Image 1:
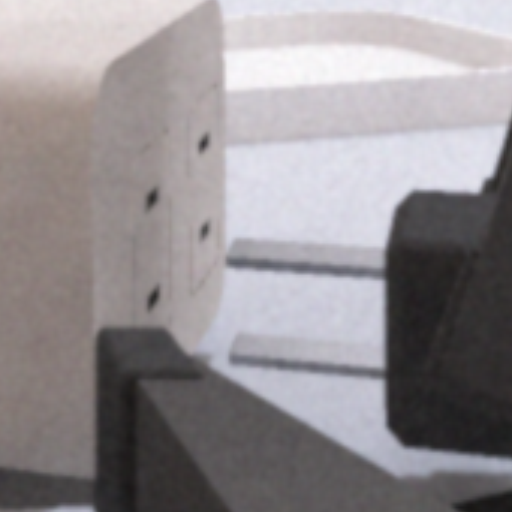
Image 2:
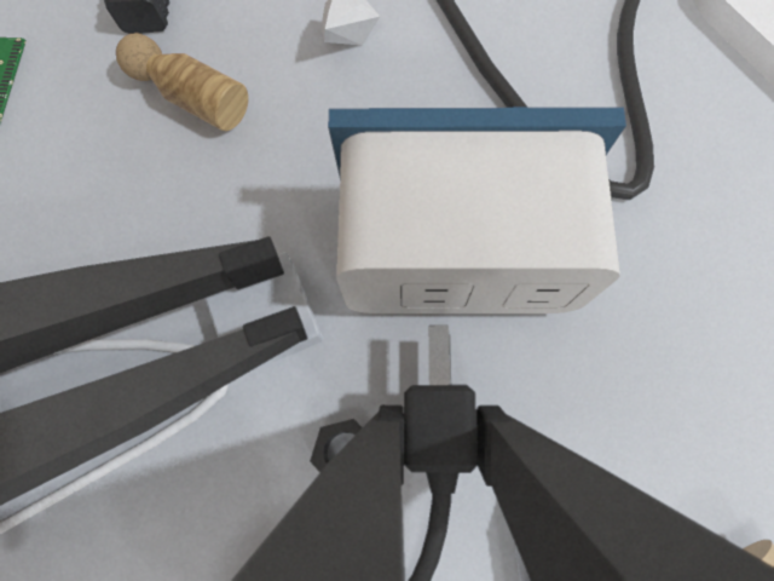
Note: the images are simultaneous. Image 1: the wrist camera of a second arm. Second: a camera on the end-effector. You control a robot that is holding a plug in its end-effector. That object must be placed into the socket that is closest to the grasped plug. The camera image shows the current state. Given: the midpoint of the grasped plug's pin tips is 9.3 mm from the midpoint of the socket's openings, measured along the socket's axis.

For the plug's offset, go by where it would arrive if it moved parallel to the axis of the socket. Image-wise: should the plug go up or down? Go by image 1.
Up
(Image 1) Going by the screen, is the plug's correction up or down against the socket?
The correction is up on the screen.
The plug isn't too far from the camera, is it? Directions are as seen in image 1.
Yes, it is.
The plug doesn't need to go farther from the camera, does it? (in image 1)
No, it doesn't.
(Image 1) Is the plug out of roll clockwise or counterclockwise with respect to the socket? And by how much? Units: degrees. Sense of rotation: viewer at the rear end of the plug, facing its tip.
7 deg counterclockwise
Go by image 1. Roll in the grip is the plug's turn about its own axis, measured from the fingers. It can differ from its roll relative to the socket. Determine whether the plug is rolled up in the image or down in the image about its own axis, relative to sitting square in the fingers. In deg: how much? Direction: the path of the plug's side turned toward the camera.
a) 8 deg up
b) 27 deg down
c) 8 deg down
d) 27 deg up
c
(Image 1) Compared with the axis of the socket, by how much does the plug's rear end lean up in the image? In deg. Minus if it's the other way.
0
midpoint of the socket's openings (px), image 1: [152, 248]
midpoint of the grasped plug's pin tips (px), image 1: [230, 300]
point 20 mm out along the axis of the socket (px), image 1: [318, 261]
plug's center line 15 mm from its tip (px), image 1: [356, 311]
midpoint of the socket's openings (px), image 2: [435, 296]
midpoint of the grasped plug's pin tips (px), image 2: [439, 329]
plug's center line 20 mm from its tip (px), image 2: [440, 392]
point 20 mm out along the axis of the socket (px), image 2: [436, 359]
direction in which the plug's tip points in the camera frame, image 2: [0.00, -0.96, 0.28]
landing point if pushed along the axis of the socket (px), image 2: [439, 301]
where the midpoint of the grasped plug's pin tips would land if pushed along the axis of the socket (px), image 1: [156, 294]
